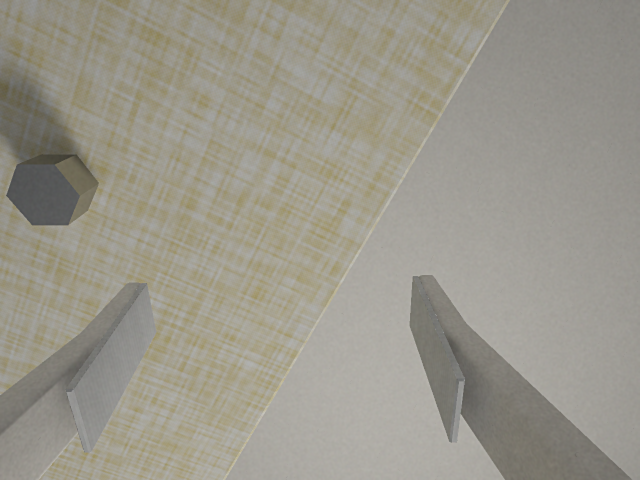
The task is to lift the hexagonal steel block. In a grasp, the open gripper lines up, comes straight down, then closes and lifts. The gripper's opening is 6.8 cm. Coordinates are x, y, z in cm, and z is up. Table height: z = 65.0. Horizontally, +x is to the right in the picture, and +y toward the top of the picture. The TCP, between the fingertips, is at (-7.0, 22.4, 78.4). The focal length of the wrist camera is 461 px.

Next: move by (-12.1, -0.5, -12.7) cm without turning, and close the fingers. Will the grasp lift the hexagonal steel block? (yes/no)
yes

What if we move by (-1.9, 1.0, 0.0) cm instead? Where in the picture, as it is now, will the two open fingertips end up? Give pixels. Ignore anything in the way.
(71, 275) and (338, 268)

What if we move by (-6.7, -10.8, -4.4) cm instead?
(66, 467) and (220, 463)
